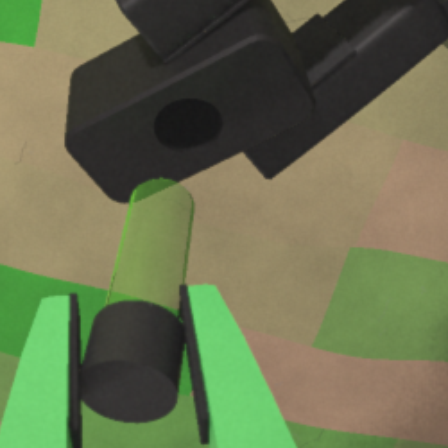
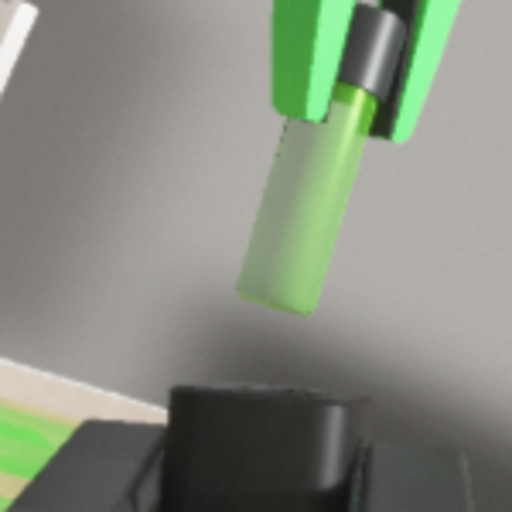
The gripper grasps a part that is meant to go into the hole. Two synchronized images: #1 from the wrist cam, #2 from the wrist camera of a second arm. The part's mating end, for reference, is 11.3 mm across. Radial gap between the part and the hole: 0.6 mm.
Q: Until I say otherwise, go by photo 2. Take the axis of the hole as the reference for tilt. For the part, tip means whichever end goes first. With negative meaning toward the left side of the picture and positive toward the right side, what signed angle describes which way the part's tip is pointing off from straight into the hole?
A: -10°
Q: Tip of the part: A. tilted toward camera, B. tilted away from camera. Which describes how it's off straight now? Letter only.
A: A
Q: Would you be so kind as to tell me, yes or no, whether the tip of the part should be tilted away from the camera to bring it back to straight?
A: Yes
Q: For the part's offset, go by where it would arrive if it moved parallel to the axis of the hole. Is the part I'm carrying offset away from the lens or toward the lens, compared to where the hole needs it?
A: It's offset away from the lens.
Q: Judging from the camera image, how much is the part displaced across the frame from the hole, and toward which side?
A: 3 mm toward the left
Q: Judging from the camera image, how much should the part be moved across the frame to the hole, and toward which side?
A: 3 mm toward the right
